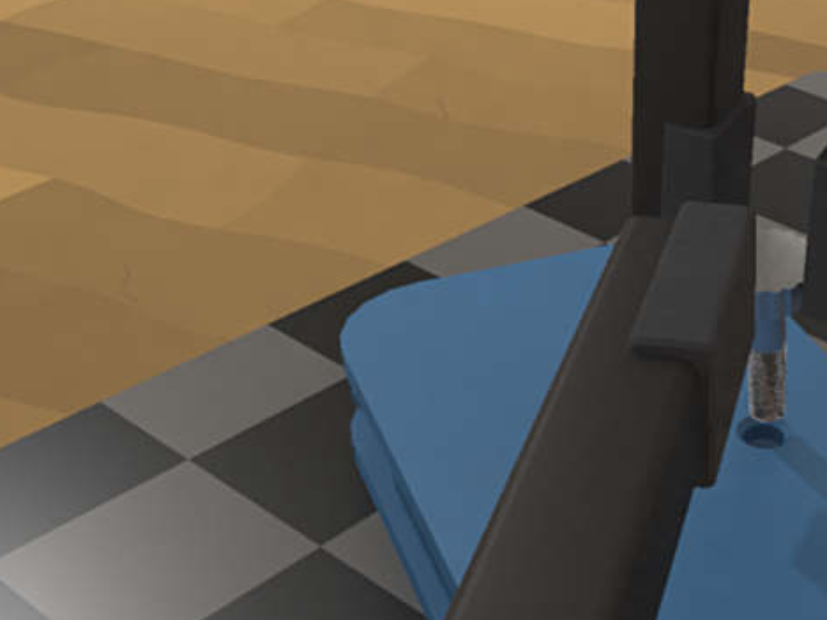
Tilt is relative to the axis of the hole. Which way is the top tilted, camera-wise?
Toward the camera.

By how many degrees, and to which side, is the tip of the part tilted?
3° to the right

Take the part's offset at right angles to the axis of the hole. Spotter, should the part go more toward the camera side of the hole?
Yes

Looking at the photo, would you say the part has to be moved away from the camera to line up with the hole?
No

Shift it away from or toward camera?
Toward
